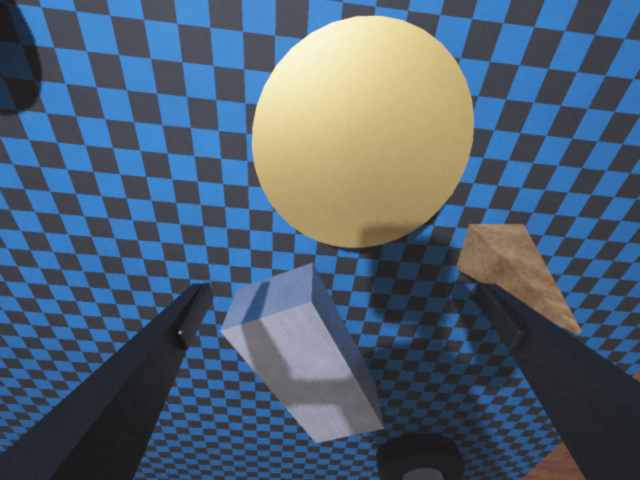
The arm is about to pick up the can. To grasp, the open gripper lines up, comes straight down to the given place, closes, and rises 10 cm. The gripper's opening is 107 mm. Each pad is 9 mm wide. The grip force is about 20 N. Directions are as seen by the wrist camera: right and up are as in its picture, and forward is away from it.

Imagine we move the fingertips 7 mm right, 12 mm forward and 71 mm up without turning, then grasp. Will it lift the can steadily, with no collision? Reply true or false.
true

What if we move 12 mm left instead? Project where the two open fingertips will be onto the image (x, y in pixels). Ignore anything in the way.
(182, 290) and (446, 290)
